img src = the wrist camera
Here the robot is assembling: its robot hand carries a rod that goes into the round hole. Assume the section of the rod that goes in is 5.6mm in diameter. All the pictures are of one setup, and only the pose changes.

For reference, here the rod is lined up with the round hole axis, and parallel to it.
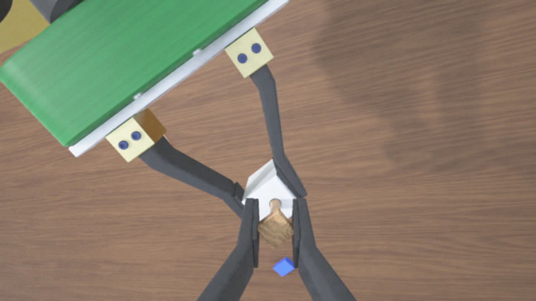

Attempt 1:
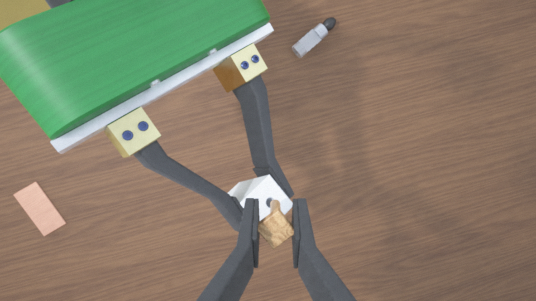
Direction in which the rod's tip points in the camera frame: [0.02, -0.17, 0.99]
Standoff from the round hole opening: 7.4 mm

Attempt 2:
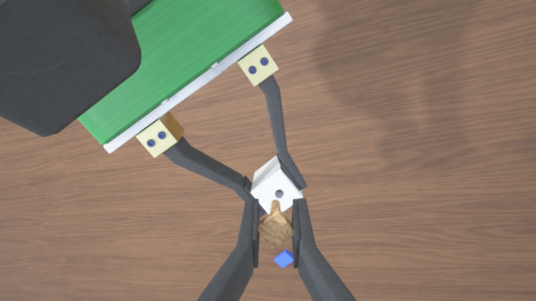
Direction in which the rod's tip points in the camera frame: [0.02, -0.17, 0.99]
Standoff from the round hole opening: 28.1 mm

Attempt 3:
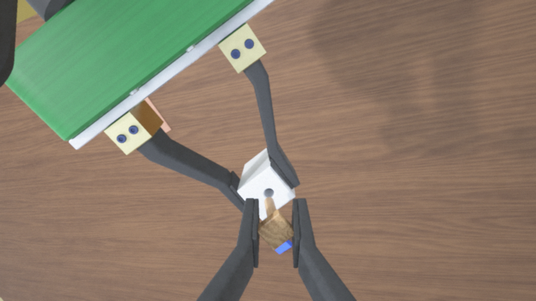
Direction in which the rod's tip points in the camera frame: [-0.09, -0.24, 0.97]
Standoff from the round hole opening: 8.6 mm
